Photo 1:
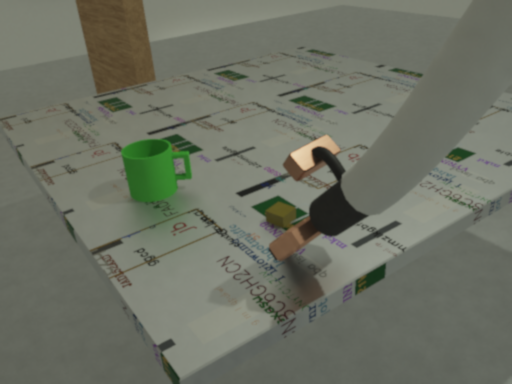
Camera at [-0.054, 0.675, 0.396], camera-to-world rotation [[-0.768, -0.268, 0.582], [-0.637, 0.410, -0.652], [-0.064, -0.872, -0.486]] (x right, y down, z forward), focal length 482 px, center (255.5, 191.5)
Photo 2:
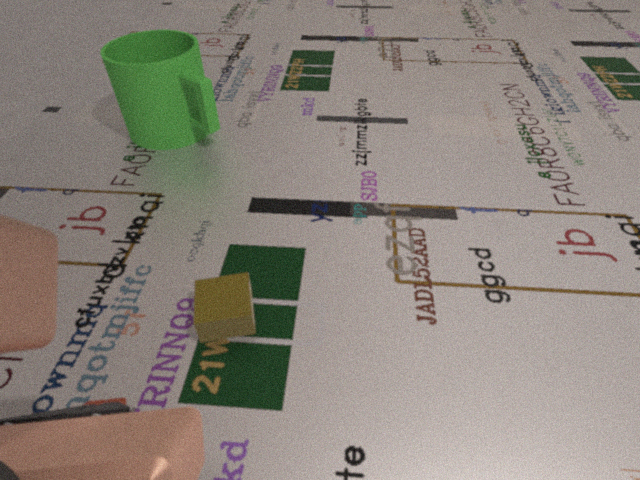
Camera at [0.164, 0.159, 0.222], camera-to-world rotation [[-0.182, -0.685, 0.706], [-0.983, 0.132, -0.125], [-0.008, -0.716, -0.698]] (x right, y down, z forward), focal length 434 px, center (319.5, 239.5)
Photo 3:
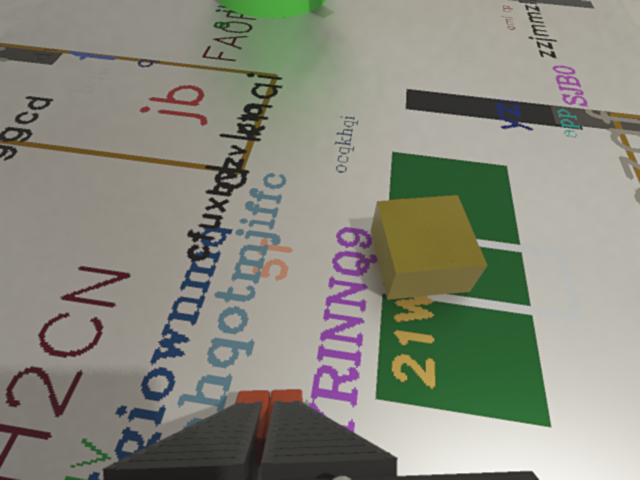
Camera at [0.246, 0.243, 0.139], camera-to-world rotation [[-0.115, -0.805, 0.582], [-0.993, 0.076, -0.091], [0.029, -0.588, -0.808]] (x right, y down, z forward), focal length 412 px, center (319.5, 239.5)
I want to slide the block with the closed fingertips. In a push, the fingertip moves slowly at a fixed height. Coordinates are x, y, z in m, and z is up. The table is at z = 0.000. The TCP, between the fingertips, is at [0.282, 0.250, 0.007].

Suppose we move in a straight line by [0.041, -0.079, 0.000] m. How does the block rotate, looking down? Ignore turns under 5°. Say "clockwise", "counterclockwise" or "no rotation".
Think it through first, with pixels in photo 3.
The push goes from [270, 401] to [473, 267].
In photo 3, it goes mostly right.
The center of mass is at [423, 246]. Projected to the push's height, it's at [421, 250].
The push's line passes below the center of mass.
Pushing right, below the center of mass, turns it counterclockwise.
Answer: counterclockwise
